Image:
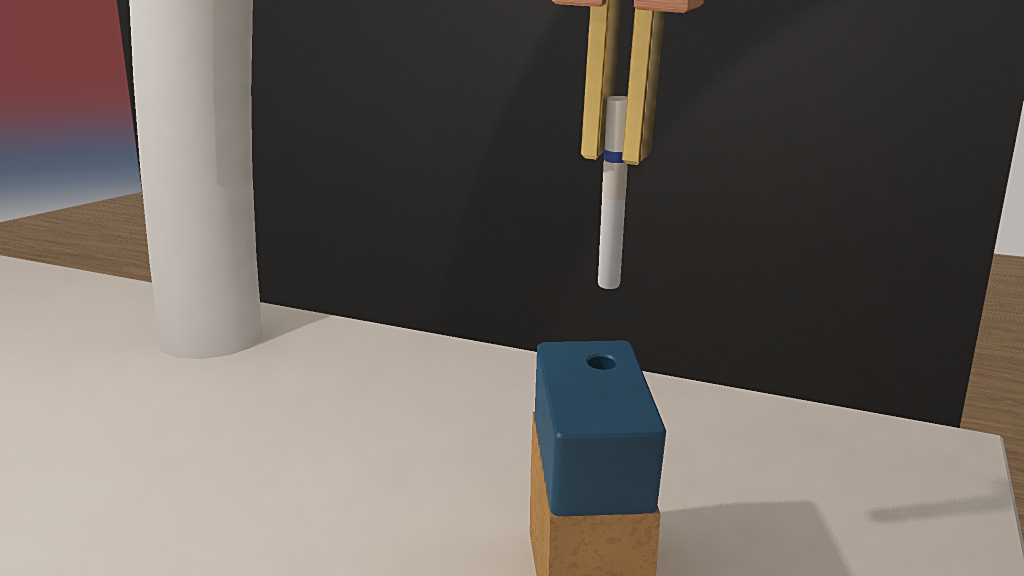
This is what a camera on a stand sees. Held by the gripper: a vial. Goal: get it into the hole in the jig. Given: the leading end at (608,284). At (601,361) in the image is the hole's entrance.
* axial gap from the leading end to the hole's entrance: 32.0 mm
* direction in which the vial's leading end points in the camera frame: [0.00, 0.90, 0.43]
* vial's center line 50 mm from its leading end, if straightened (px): (618,153)
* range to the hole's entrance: 32.4 cm
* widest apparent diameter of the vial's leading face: 20 px
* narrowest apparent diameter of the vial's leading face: 8 px

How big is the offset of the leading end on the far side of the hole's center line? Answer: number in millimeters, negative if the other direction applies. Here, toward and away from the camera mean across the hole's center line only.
1.6

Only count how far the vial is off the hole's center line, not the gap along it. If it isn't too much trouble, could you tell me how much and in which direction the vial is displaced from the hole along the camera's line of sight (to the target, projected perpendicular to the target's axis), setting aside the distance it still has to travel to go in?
1.6 mm away from the camera
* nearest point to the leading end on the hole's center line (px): (607,286)
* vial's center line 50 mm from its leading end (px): (616,153)

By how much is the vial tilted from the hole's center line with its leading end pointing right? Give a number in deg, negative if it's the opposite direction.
1
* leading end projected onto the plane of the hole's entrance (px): (603,359)
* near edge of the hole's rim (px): (601,368)
